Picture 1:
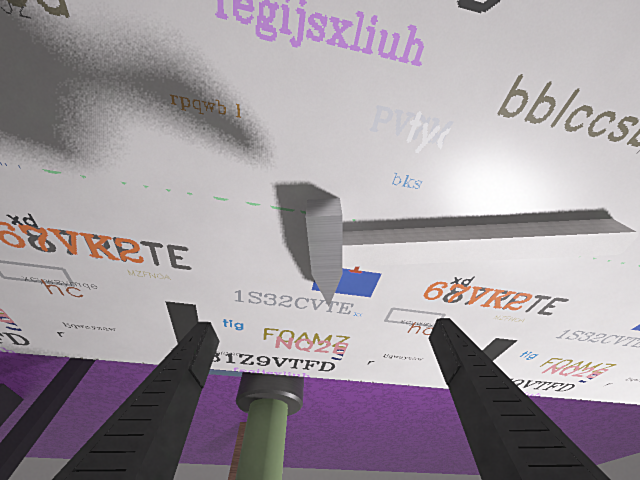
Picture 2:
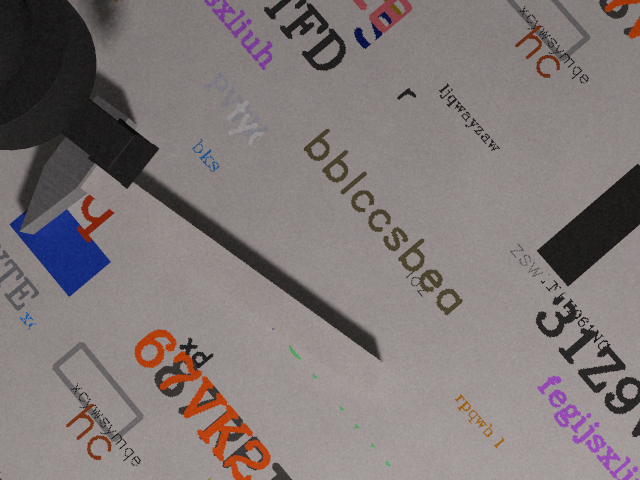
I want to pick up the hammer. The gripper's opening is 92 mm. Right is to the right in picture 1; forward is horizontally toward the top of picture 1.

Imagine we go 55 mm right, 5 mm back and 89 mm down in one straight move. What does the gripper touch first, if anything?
The hammer
